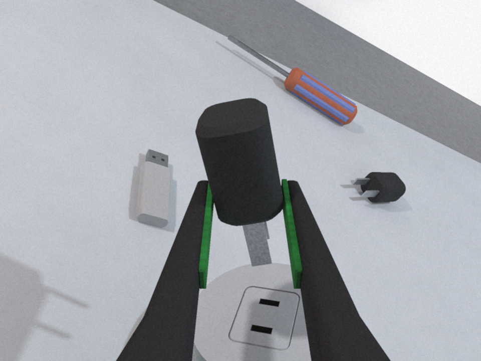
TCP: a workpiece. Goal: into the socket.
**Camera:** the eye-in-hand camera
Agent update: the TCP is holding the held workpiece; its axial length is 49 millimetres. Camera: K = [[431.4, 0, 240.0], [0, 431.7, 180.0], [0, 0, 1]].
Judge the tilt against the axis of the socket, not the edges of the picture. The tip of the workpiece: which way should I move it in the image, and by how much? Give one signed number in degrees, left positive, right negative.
7°
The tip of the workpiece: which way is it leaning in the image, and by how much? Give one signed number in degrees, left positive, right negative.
-7°
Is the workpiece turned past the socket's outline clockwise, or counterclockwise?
counterclockwise
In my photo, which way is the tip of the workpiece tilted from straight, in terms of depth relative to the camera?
Toward the camera
